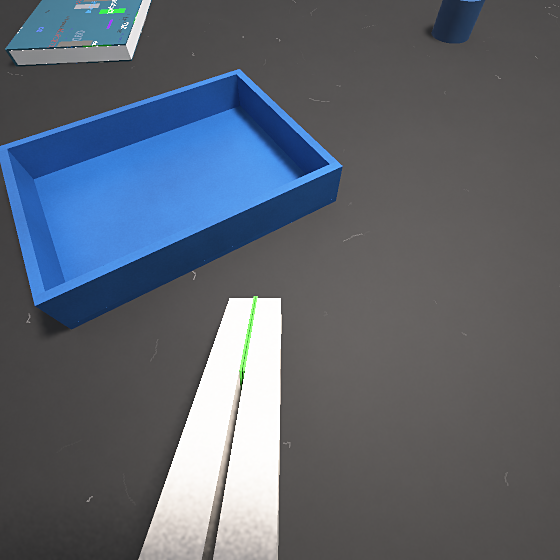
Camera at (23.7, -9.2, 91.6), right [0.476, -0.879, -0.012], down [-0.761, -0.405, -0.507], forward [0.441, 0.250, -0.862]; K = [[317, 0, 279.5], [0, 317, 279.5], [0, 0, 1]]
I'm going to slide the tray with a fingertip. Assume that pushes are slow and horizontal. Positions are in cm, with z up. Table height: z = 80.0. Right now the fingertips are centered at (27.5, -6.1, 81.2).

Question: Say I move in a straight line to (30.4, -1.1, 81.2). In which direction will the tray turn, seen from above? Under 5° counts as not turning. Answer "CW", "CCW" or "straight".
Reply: straight

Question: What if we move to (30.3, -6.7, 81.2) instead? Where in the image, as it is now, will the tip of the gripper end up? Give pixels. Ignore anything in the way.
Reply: (307, 261)

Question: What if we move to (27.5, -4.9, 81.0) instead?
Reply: (230, 299)
